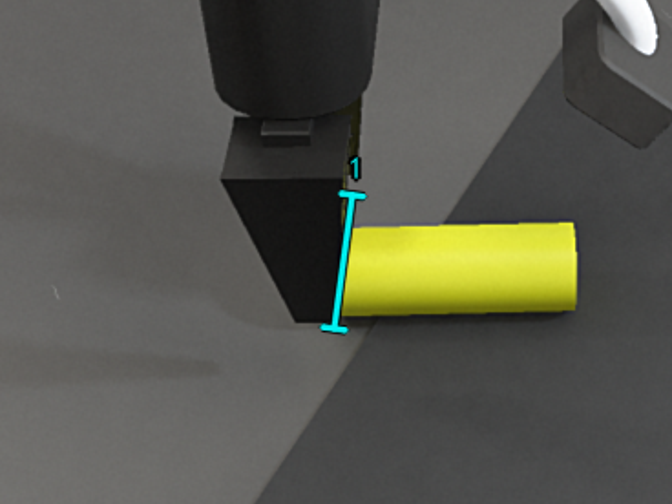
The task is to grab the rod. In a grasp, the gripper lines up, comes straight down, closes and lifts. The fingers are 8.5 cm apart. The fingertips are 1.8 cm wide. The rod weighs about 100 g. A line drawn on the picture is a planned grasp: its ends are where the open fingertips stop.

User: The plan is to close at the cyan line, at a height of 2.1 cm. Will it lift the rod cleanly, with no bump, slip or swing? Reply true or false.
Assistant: true
